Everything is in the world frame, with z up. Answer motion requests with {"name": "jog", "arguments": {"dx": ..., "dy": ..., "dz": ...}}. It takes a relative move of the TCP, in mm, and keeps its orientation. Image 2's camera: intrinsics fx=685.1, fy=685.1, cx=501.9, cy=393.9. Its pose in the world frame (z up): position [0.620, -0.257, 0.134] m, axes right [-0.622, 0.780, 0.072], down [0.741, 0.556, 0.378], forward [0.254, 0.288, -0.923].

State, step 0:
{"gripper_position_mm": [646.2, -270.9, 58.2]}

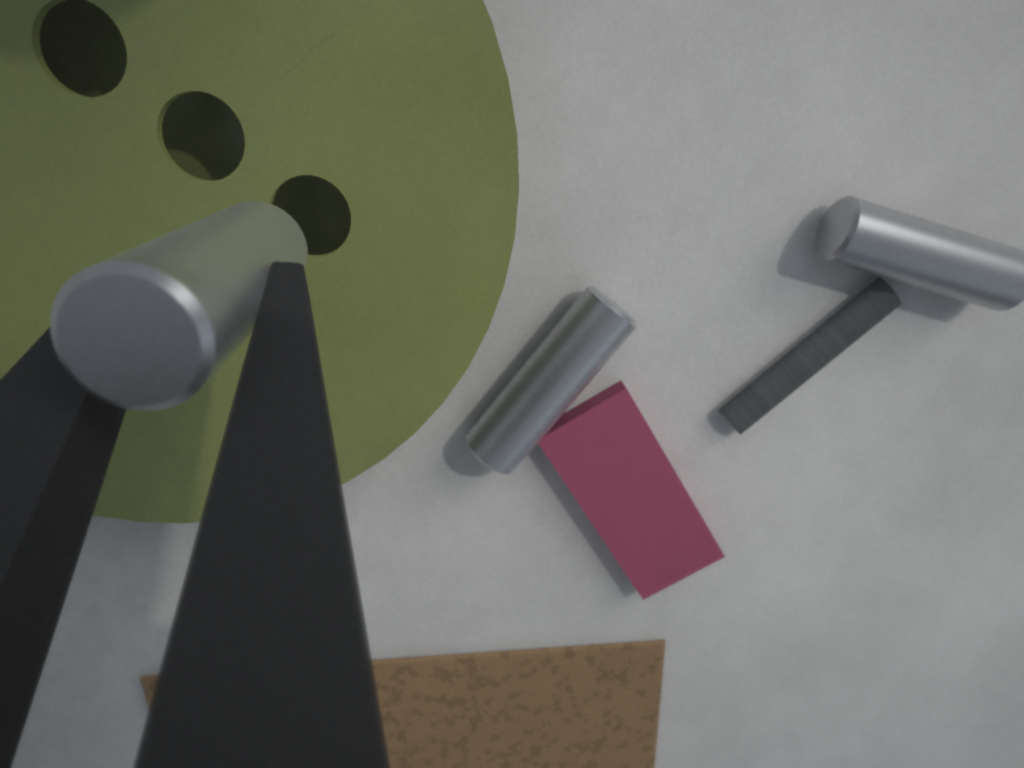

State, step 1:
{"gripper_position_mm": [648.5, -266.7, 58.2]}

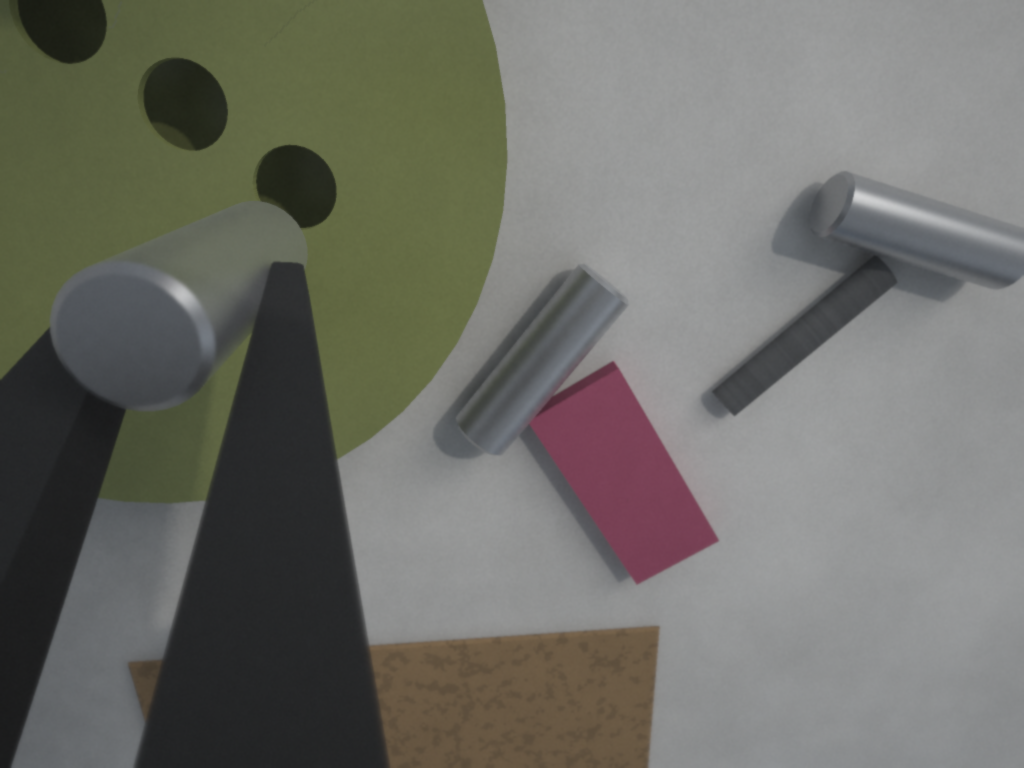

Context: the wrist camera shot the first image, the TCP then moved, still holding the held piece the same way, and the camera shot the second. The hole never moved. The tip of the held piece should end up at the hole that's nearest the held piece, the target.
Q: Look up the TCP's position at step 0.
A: [646.2, -270.9, 58.2]
